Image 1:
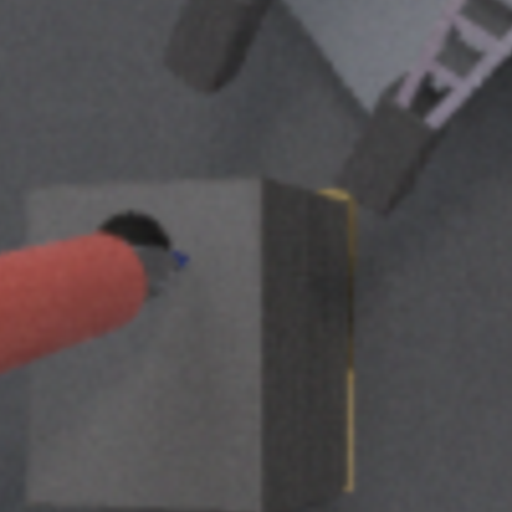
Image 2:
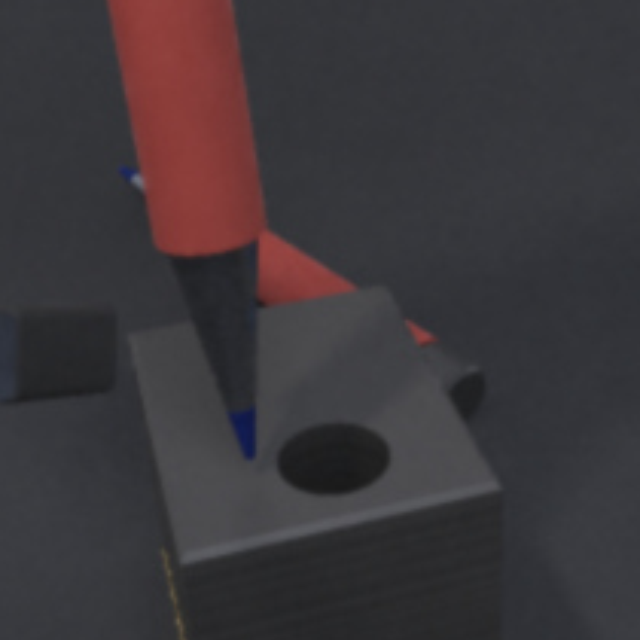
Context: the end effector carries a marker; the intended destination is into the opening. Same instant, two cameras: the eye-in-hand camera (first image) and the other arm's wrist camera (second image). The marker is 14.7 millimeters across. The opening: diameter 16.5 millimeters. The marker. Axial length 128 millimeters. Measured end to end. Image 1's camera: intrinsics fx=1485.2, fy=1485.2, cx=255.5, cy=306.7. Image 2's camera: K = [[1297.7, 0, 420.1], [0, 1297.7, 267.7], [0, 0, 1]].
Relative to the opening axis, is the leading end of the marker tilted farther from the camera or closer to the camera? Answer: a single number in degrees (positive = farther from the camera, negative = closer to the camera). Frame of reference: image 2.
-9
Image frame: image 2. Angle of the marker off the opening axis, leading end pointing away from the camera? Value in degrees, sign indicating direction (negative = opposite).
-9
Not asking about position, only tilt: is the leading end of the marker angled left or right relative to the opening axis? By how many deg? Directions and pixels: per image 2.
Right, 3 deg
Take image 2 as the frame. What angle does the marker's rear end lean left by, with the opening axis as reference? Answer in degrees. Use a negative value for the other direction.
3
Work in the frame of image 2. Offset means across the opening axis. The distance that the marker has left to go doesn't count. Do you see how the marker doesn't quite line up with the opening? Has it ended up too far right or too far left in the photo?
It's ended up too far left.
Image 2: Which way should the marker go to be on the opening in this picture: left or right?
right
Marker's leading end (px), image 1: (185, 257)
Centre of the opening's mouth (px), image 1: (129, 258)
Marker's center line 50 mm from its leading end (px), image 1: (51, 297)
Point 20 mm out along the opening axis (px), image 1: (75, 252)
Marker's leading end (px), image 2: (250, 457)
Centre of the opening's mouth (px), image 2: (333, 457)
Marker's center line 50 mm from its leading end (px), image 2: (190, 115)
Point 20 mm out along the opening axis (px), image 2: (325, 343)
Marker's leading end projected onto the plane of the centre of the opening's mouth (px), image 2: (252, 474)
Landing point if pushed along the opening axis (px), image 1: (192, 258)
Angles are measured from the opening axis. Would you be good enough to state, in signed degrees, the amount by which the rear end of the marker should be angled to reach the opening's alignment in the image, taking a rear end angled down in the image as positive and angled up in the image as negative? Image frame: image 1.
-9°
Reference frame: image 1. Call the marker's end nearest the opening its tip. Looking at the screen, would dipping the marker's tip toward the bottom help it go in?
Yes
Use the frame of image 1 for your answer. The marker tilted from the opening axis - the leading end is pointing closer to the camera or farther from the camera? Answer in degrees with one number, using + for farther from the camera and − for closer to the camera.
3
